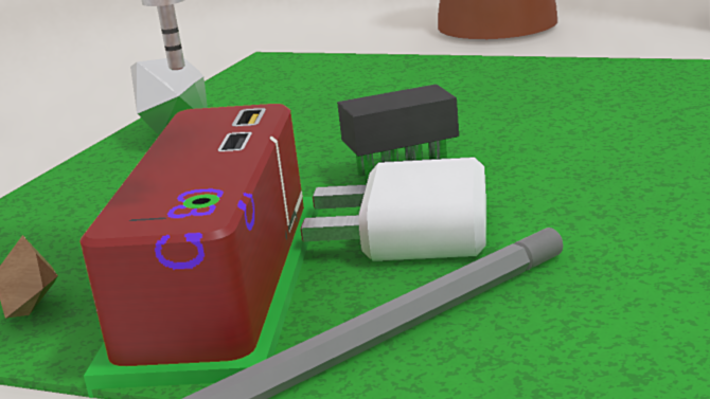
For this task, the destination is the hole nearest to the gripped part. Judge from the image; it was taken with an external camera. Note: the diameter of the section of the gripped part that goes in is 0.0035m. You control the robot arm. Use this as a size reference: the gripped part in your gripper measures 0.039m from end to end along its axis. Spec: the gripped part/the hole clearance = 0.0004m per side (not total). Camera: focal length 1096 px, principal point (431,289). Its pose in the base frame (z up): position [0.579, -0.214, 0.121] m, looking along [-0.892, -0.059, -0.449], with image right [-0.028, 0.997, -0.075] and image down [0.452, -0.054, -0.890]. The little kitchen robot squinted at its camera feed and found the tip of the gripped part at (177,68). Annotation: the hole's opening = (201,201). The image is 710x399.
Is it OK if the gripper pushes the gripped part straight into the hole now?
Yes. It's lined up and straight, so guide it straight in.
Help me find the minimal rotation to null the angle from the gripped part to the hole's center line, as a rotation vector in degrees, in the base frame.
[0, 0, 0]
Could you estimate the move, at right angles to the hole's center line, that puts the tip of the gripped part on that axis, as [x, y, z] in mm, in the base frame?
[0.0, -0.1, 0.0]
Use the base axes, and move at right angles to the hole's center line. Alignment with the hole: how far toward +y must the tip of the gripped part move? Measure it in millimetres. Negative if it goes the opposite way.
0
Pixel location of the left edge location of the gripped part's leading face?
(171,69)
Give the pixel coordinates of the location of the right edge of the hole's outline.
(210,199)
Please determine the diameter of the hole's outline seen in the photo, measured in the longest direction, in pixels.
19 px
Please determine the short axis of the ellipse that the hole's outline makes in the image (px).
7 px
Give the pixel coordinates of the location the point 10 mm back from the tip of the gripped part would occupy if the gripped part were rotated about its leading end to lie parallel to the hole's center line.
(168,20)
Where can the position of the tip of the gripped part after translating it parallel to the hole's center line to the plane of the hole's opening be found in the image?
(201,201)
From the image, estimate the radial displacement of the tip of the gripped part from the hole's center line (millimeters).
0 mm
